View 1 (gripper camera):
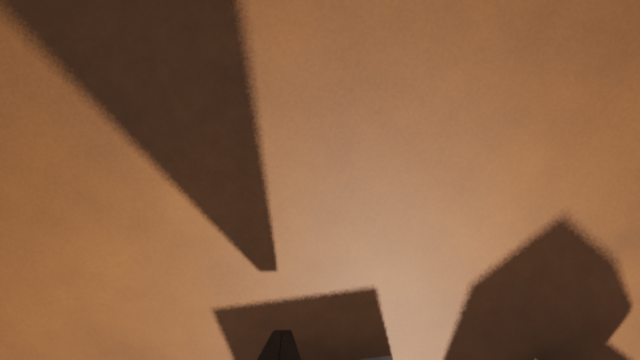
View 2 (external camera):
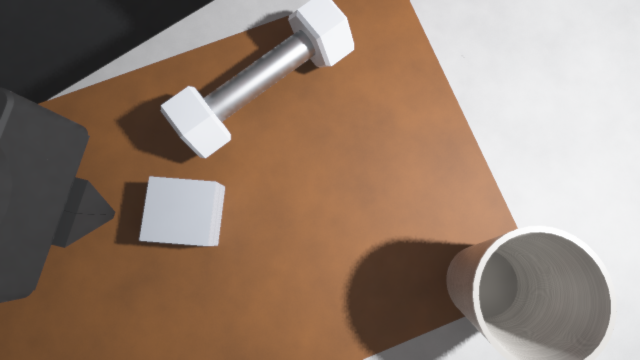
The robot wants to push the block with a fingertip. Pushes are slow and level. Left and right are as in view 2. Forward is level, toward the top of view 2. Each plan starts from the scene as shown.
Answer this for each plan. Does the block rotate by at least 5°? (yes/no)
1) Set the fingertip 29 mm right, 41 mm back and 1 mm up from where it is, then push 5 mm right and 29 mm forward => yes
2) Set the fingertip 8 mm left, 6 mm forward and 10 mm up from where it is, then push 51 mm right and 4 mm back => no
